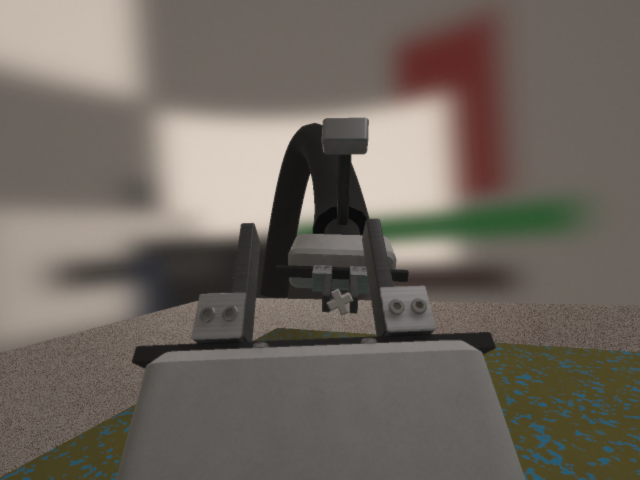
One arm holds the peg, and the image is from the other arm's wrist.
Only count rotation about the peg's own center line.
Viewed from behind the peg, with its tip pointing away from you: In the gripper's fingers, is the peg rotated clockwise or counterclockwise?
Clockwise
